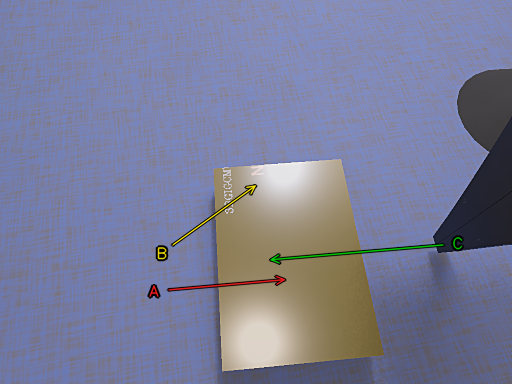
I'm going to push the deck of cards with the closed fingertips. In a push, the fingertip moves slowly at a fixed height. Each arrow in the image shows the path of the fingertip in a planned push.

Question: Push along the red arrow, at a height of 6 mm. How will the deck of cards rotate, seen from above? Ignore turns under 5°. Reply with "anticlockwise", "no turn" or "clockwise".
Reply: anticlockwise
